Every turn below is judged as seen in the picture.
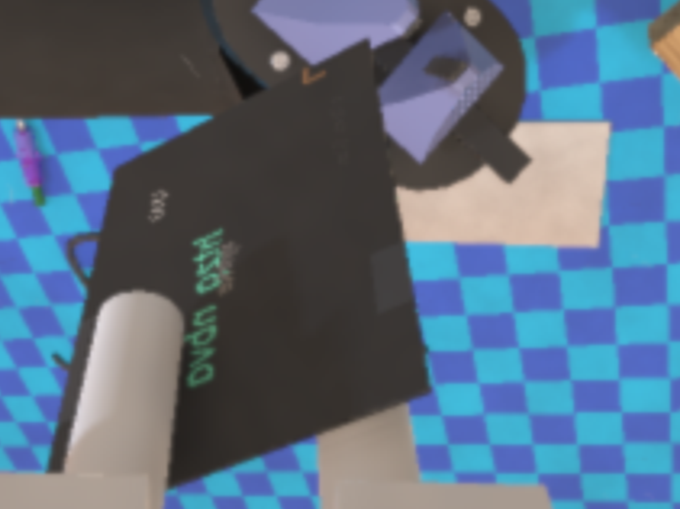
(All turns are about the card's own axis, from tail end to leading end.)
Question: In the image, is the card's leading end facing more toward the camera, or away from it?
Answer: away

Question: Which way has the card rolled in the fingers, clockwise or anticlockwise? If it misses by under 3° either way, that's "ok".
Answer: anticlockwise
